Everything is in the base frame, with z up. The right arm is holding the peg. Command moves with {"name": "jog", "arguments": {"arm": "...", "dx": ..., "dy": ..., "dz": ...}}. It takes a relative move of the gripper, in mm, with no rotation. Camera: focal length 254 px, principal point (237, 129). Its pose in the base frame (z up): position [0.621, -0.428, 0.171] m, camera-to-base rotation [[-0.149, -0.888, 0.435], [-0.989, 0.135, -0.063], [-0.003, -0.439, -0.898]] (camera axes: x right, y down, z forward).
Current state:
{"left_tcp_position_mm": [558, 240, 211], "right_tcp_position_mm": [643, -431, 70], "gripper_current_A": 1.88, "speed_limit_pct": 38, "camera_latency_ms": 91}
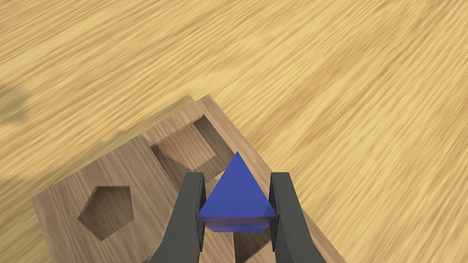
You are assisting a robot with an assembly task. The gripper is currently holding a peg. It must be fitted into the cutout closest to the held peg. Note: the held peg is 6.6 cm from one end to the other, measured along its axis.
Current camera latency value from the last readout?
91 ms
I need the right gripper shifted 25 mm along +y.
{"name": "jog", "arguments": {"arm": "right", "dx": 0, "dy": 25, "dz": 0}}
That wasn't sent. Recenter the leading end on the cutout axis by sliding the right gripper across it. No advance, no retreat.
{"name": "jog", "arguments": {"arm": "right", "dx": -9, "dy": -5, "dz": 0}}
